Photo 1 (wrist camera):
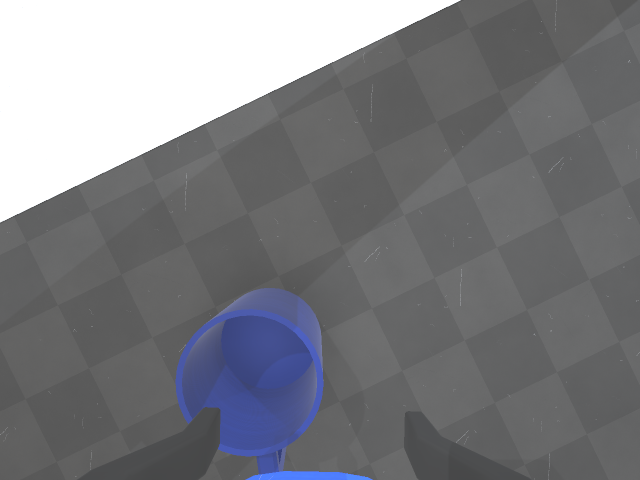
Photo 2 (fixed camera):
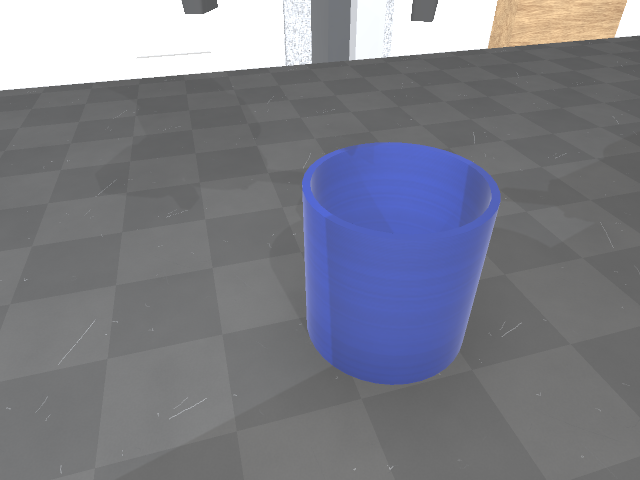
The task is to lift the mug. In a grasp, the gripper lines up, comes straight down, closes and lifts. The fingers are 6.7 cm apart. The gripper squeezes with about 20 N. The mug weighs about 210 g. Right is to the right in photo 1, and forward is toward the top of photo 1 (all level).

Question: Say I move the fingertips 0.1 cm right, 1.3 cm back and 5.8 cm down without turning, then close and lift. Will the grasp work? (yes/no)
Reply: no
